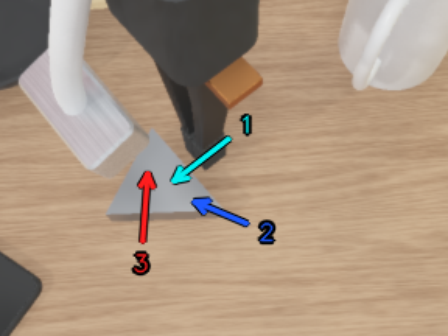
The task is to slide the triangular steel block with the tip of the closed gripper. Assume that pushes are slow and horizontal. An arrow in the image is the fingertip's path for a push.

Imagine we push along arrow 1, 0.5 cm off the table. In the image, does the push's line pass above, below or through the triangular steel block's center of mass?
Through it

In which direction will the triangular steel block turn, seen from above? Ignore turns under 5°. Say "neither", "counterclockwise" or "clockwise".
neither
